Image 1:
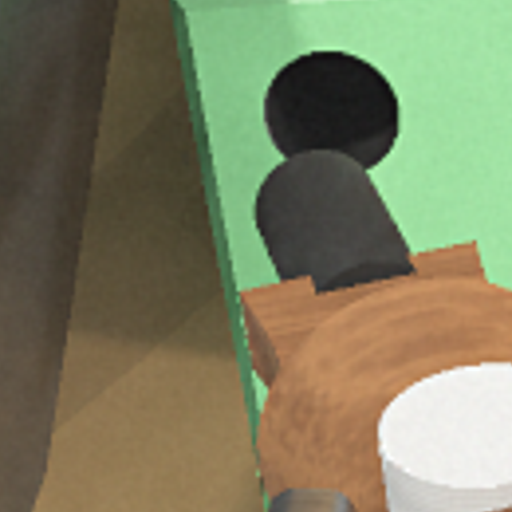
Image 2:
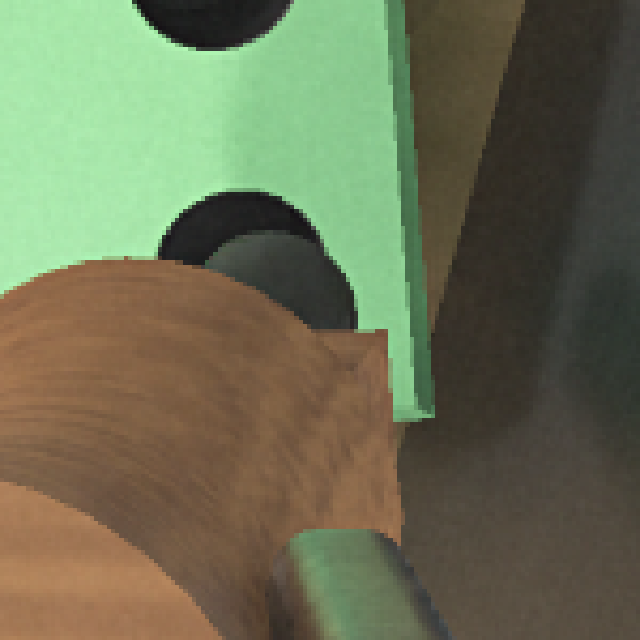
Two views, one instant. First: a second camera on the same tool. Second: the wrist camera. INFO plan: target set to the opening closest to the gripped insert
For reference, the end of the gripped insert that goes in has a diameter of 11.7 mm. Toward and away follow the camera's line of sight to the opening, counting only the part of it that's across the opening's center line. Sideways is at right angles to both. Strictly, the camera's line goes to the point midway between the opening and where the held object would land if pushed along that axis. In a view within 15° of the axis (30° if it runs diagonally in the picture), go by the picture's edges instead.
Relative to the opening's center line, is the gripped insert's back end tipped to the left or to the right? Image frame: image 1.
right

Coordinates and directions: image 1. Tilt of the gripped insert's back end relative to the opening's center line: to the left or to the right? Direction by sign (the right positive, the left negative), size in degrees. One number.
17
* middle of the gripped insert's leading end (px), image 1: [314, 204]
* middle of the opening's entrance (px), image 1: [332, 115]
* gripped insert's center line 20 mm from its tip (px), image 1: [364, 306]
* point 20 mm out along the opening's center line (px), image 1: [314, 203]
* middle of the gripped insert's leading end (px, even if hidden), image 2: [275, 311]
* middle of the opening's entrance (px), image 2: [241, 275]
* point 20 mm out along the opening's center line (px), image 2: [276, 354]
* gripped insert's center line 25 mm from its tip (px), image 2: [203, 419]
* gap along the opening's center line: 16 mm
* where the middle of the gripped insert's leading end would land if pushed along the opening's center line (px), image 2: [246, 251]
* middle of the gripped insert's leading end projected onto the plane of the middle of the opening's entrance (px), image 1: [328, 133]
